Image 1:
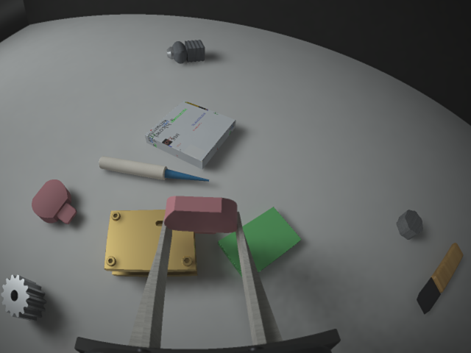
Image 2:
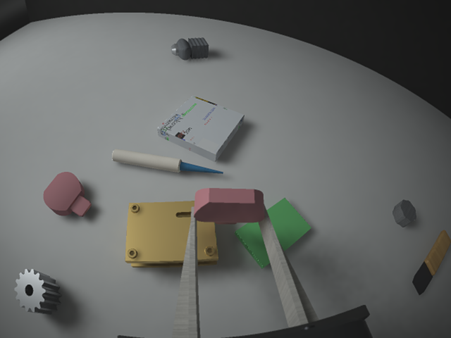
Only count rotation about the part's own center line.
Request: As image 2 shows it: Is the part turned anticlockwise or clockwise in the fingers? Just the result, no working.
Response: clockwise
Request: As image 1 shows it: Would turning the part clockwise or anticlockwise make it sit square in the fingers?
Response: anticlockwise
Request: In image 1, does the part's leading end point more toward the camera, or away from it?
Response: away
